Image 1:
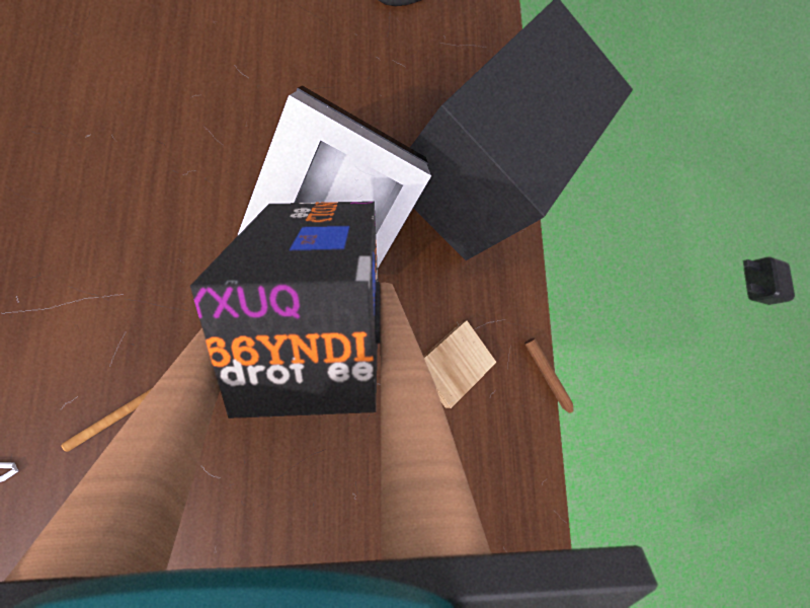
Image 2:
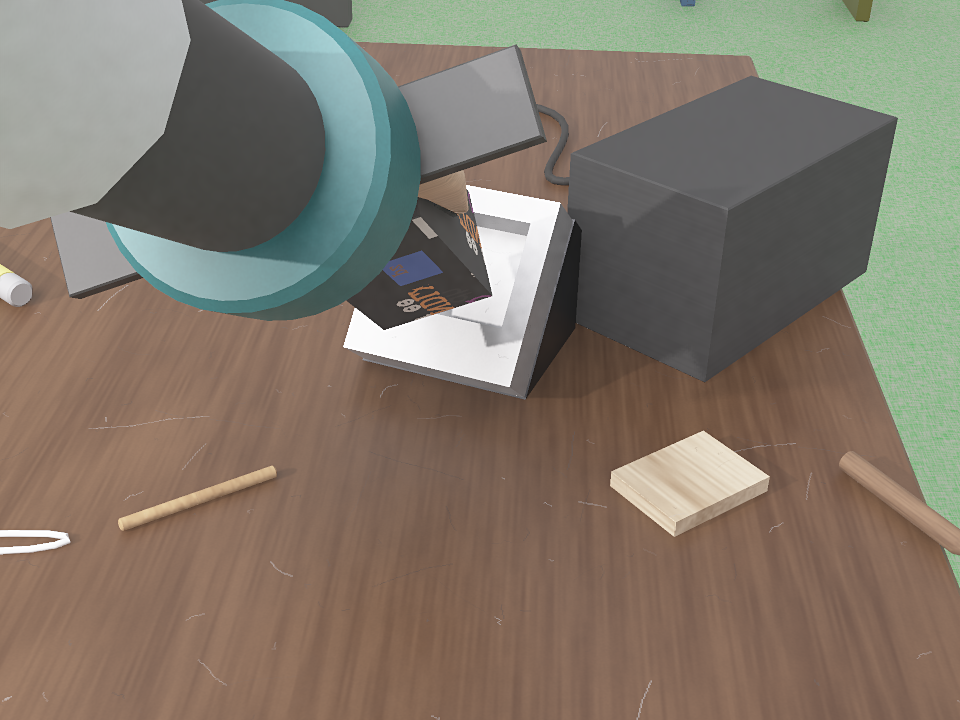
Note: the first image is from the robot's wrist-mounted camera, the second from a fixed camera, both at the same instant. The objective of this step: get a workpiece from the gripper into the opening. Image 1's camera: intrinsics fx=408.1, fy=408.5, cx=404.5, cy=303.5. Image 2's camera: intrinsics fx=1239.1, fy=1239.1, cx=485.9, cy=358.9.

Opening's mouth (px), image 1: x=343, y=202
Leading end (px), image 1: x=327, y=251
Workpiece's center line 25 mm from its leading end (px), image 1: x=317, y=278
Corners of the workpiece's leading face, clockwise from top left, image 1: x=268, y=203, x=374, y=200, x=378, y=294, x=284, y=296
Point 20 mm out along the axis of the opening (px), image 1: x=340, y=219
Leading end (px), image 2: x=427, y=261
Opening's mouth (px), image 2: x=464, y=264
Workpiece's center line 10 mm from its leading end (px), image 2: x=416, y=250
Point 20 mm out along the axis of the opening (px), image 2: x=447, y=248
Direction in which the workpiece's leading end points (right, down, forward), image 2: [0.29, 0.27, 0.92]
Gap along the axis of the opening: 0.034 m
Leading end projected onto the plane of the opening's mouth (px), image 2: x=457, y=287
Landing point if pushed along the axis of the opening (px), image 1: x=335, y=219
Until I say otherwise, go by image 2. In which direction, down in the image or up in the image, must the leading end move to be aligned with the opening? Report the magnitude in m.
0.008 m up
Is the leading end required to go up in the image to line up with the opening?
Yes
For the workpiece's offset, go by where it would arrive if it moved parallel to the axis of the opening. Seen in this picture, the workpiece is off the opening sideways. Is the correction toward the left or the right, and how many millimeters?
Toward the right, 3 mm
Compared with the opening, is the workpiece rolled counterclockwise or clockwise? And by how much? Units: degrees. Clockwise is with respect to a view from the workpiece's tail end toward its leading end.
29.6° counterclockwise
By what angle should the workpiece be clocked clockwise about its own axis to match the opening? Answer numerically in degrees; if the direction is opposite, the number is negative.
29.6
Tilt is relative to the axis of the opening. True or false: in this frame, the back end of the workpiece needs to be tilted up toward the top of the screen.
False
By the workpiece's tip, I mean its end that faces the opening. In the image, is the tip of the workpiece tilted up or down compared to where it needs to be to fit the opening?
down
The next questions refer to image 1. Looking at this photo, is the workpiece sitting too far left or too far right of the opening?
It's sitting too far left.
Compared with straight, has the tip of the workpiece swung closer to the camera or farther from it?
farther
